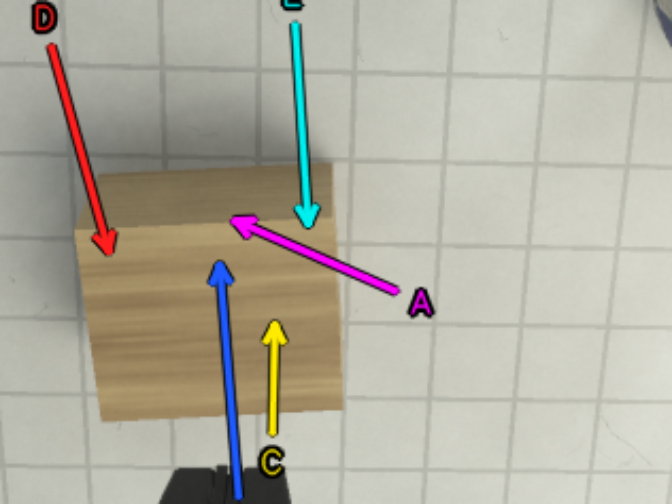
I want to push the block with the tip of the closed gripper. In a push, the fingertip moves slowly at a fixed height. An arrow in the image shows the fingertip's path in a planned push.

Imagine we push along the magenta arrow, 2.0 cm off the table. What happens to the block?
It slides, and turns counterclockwise by about 25° (seen from above).
